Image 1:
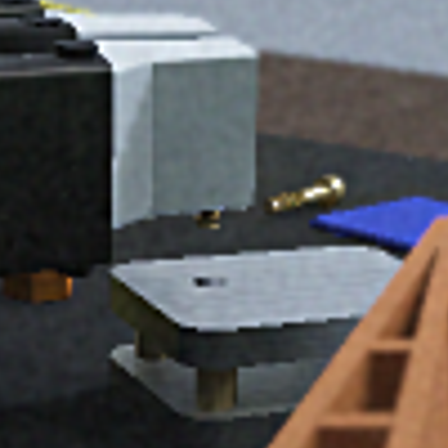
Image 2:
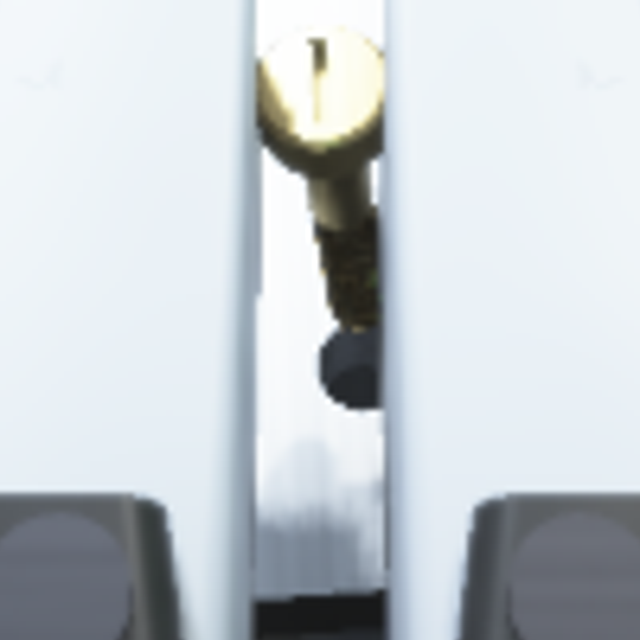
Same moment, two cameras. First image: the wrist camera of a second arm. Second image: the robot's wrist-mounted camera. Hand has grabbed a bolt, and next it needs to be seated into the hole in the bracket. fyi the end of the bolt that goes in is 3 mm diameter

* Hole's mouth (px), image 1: [209, 282]
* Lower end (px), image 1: [207, 227]
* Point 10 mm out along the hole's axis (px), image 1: [210, 206]
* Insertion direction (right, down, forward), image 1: [-0.07, 0.96, 0.27]
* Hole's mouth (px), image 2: [361, 365]
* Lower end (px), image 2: [358, 302]
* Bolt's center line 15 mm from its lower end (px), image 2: [329, 131]
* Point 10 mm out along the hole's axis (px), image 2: [357, 268]
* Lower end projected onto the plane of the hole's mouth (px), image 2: [362, 372]
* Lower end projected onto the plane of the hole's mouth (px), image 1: [206, 282]

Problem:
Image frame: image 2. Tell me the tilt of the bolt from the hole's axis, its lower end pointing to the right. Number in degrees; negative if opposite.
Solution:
+3.5

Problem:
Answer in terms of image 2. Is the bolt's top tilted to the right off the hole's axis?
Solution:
No
